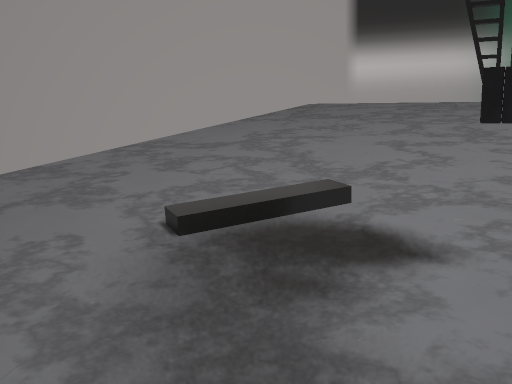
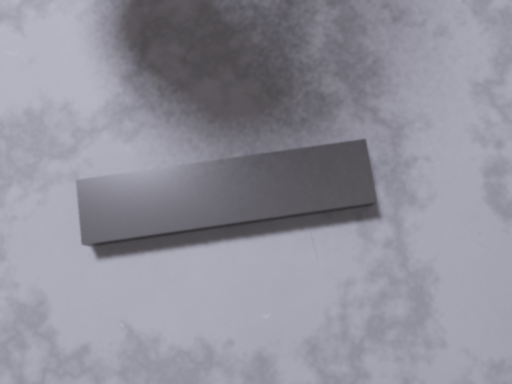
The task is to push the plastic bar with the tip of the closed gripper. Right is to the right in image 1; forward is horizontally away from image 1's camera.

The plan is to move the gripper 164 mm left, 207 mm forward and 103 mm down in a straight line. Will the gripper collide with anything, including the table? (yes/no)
yes
